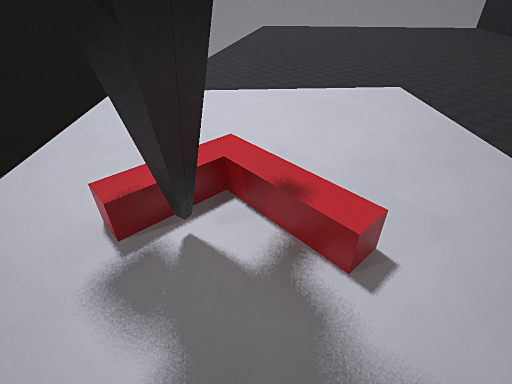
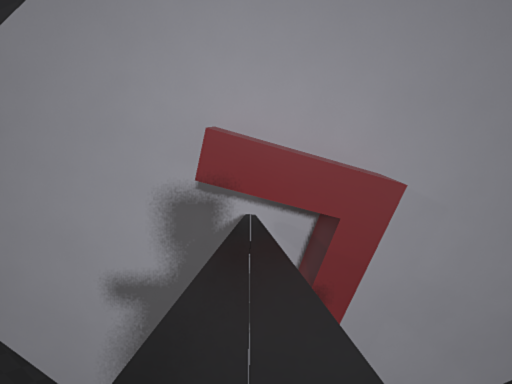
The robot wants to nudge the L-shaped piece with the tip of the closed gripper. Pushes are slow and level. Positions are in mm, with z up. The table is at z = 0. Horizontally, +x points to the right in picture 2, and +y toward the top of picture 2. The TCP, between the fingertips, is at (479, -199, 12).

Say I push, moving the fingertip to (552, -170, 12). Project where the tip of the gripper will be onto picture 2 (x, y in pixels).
(375, 171)

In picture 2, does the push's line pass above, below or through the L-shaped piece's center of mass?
Above it

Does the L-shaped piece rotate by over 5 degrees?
Yes.

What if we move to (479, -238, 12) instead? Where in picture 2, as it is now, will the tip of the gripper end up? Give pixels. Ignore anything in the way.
(250, 273)
